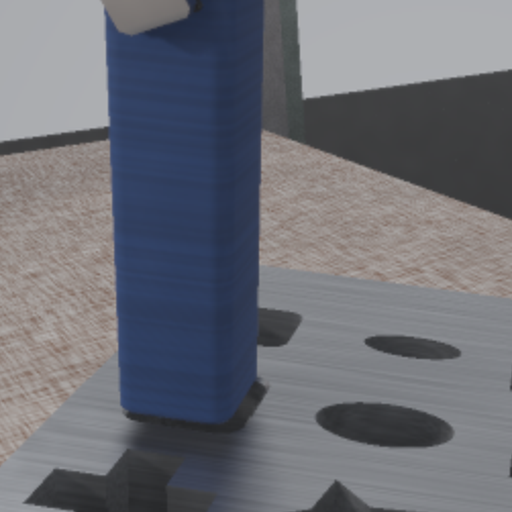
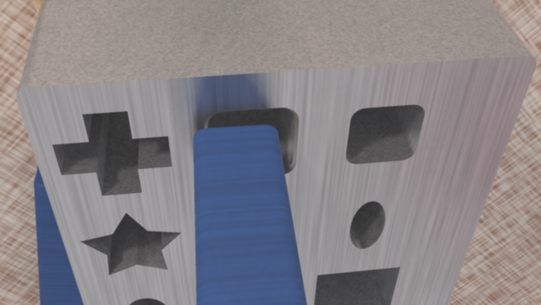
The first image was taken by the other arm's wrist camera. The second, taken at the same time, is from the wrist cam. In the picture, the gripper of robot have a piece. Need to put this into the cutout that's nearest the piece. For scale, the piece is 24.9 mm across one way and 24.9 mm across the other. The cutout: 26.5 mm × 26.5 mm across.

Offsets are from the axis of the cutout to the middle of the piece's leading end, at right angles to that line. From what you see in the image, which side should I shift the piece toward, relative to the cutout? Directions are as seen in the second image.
The right

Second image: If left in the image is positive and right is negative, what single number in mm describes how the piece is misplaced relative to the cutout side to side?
+5.2 mm

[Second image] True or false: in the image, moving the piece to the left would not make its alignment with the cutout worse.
False

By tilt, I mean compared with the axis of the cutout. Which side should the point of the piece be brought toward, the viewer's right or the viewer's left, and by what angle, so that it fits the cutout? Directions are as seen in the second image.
The viewer's left, 2°

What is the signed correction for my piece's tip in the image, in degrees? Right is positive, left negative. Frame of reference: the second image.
-2°

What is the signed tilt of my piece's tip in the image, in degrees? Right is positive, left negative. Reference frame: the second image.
2°
